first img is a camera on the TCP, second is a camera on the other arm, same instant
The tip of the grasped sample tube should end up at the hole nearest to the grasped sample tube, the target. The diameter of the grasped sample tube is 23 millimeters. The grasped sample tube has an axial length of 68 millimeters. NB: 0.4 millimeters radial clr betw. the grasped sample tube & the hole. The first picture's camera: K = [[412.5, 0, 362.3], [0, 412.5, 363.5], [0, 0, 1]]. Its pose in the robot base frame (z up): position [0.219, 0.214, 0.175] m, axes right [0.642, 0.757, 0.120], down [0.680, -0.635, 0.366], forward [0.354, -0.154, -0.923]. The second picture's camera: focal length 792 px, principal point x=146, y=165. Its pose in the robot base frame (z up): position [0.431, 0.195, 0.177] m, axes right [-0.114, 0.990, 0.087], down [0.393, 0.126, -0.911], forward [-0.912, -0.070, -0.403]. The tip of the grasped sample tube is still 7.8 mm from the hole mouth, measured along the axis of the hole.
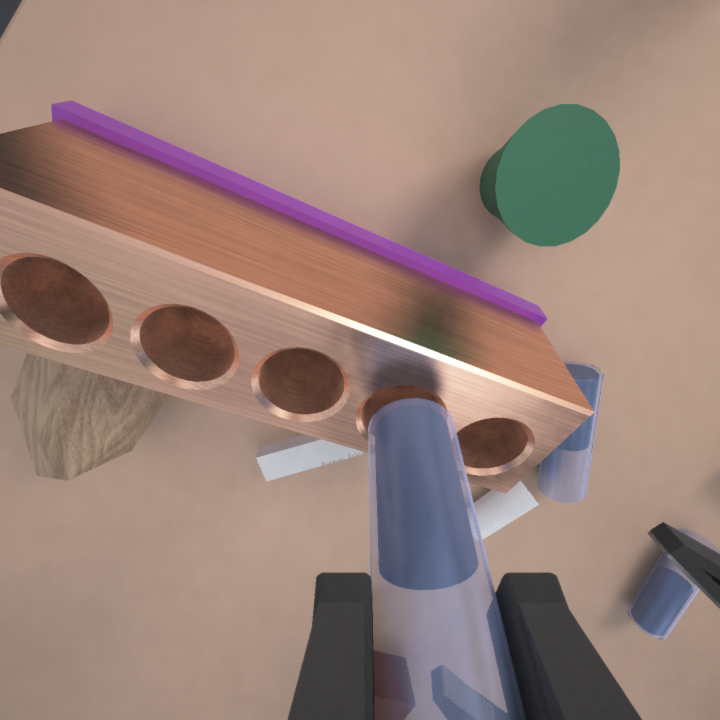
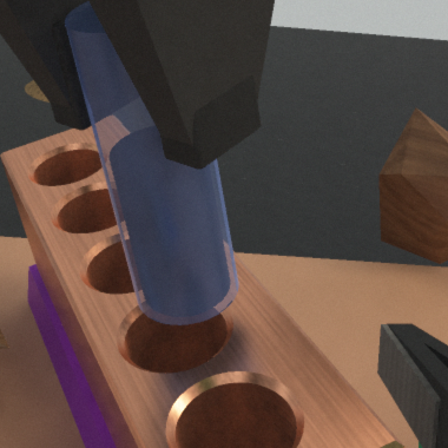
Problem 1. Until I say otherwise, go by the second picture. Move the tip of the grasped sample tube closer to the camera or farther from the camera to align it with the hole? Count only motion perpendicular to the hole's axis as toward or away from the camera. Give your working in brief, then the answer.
The second picture: leading end at x=188, y=293, hole at x=174, y=329
The first picture: leading end at x=410, y=427, hole at x=401, y=419
Let g be the gap along the axis, d the offset away from the second picture's camera, and s the offset to the right in the second picture
s ≈ 4.9 mm
In the second picture it looks 7.0 mm out along the axis: 0.75 g + 0.66 d - 0.01 s = 7.0
In the first picture it looks 2.2 mm out along the axis: 0.71 g - 0.5 d - 0.49 s = 2.2
Solving: g = 7.8 mm, d = 1.8 mm
=> Closer
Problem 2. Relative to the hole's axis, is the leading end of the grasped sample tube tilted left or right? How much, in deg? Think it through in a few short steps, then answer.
Leading end at x=188, y=293
30 mm back along its center line: x=163, y=180
If it were straight, that would be at x=163, y=180
The difference has a component of 0.0 px right
At about 4.86 px/mm, that's 0.0 / 4.86 = 0.0 mm
Its tail end leans asin(0.0 / 30) = 0° that way
=> 0 degrees
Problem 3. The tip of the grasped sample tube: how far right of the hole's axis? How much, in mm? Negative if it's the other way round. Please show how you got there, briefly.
Leading end at x=188, y=293, hole at x=174, y=329
Gap along the axis ≈ 7.8 mm
Pushed straight in, it lands at x=193, y=319
Its miss has a component of 21.4 px right
Scale that way ≈ 4.38 px/mm
Offset = 21.4 / 4.38 = 4.9 mm
=> 4.9
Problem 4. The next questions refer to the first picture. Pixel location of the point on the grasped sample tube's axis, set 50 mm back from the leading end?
x=436, y=636
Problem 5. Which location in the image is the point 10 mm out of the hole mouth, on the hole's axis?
x=404, y=445
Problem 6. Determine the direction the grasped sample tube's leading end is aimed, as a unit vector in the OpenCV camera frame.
[0.00, -0.61, 0.79]
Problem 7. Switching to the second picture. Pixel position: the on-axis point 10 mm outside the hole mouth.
x=166, y=295
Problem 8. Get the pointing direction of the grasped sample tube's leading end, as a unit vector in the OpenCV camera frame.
[0.19, 0.85, 0.49]
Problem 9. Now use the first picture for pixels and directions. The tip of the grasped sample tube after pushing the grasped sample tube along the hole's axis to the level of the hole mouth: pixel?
x=408, y=407
